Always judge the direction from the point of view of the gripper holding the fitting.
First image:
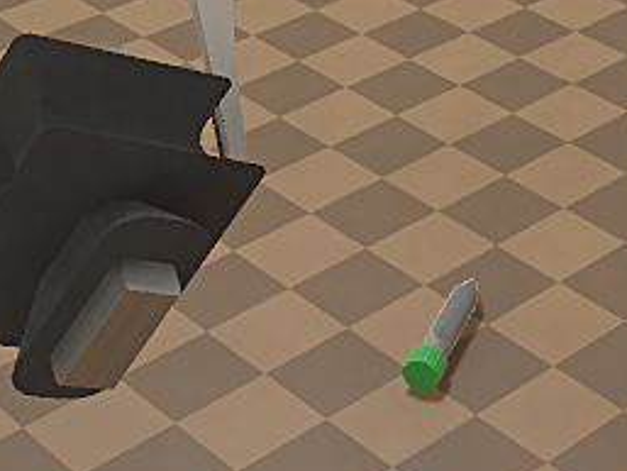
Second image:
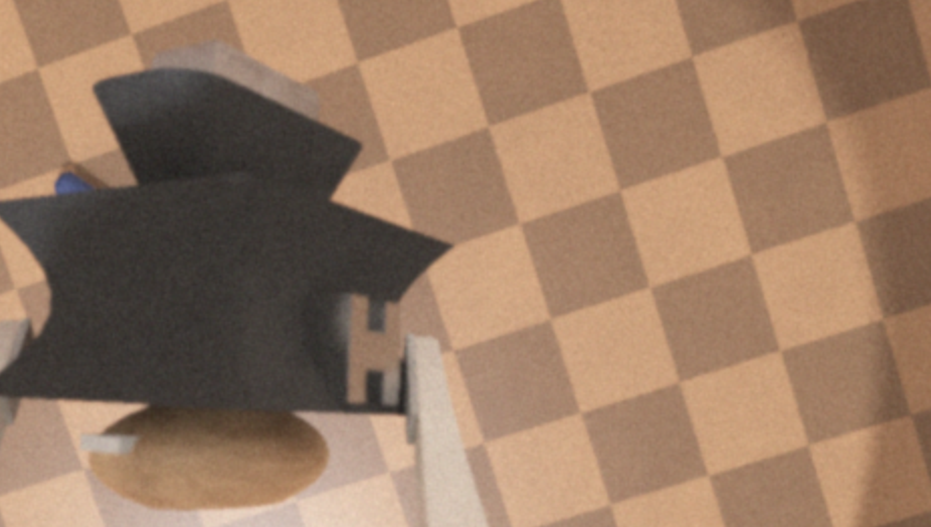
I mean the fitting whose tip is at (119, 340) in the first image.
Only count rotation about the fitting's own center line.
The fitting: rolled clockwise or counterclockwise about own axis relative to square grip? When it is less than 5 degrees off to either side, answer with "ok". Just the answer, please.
Counterclockwise
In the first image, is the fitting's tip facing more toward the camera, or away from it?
Toward
